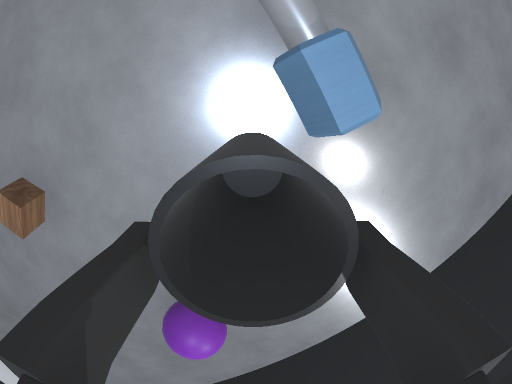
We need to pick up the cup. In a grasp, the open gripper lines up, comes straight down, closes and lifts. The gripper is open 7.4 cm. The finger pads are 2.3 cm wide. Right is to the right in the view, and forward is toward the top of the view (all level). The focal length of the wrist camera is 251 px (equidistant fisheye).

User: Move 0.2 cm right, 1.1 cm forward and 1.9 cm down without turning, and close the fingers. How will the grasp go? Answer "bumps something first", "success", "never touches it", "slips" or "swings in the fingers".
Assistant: success

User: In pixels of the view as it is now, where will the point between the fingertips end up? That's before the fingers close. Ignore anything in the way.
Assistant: (256, 202)

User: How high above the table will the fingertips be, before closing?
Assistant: 5.2 cm
